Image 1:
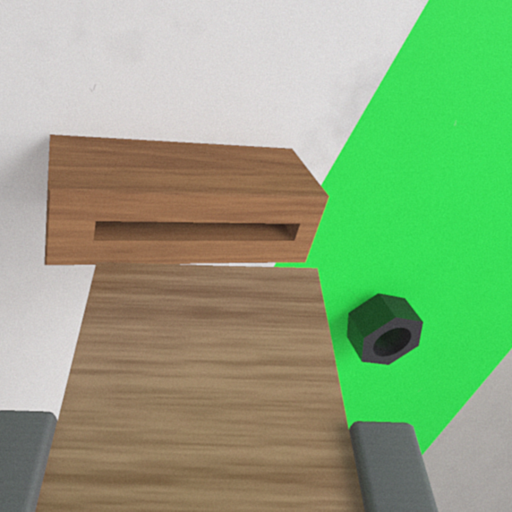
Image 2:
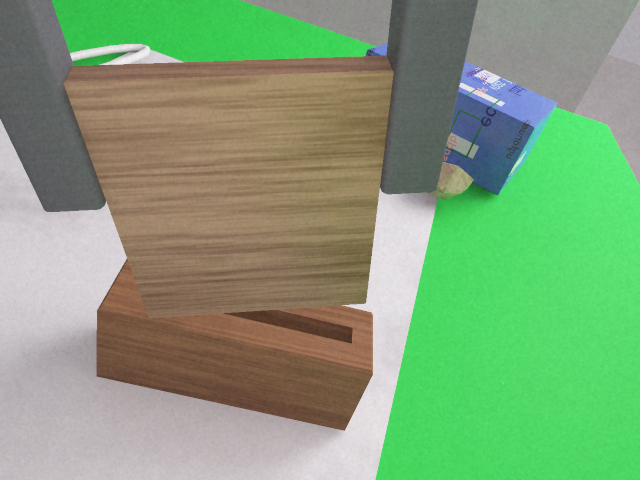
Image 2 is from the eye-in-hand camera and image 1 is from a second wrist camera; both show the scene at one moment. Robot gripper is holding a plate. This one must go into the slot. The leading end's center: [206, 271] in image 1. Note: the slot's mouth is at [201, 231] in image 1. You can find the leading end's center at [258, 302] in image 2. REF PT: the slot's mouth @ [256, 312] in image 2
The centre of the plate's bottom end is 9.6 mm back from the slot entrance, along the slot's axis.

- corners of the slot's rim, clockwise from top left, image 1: [95, 220], [300, 223], [294, 240], [93, 240]
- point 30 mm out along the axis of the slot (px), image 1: [233, 316]
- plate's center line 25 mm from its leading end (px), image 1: [204, 361]
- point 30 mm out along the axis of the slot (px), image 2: [277, 229]
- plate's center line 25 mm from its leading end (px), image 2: [251, 235]
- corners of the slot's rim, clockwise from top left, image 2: [159, 282], [352, 327], [351, 343], [152, 296]
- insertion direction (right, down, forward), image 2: [-0.25, 0.76, 0.59]
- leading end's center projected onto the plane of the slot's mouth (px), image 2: [252, 327]
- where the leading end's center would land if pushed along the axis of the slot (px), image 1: [198, 247]
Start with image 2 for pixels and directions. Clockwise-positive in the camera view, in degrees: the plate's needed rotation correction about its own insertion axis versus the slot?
11°
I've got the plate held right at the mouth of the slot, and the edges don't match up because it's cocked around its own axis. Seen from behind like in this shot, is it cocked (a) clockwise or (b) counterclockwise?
b
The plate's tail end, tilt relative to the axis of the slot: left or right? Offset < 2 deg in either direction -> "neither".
left
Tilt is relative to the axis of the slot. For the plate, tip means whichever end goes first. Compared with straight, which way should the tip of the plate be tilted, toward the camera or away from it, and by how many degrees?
Toward the camera, 10°
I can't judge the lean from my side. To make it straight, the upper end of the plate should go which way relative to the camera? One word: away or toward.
away
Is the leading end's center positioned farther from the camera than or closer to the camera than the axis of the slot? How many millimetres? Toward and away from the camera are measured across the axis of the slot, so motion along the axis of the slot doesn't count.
5 mm closer
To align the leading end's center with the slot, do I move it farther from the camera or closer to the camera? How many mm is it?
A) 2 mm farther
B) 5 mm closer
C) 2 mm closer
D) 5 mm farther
D
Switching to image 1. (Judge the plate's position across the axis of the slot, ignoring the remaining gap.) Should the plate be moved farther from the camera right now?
No
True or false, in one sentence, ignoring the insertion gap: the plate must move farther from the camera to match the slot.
False, it must not move farther from the camera.
